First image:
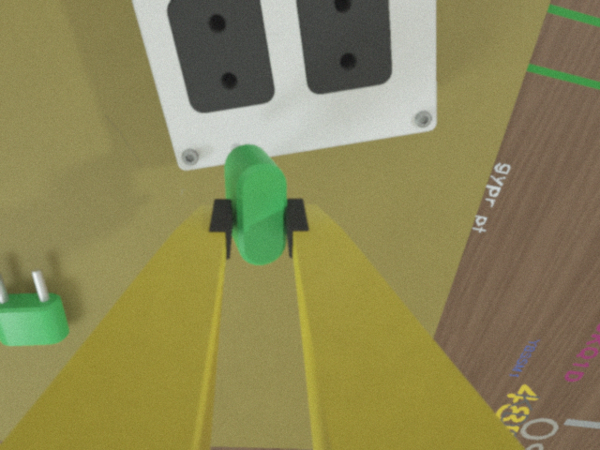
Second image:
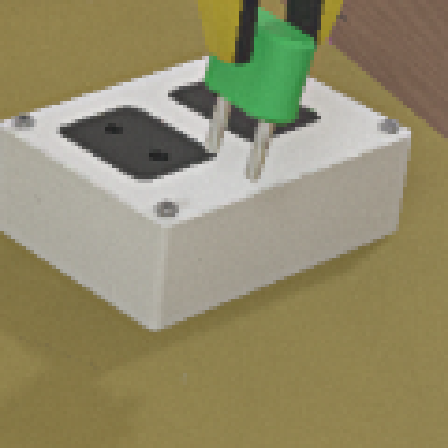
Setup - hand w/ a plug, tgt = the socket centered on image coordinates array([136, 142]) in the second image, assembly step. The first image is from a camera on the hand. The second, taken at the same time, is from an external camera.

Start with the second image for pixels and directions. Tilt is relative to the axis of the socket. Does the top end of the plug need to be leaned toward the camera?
Yes
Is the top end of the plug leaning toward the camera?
No
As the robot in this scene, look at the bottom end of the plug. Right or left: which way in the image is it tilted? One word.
left
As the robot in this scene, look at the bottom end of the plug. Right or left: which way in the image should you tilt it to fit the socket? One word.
right
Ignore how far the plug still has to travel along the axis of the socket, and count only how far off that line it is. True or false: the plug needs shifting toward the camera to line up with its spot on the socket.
False
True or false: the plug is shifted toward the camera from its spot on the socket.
True
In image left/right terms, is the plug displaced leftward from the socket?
No
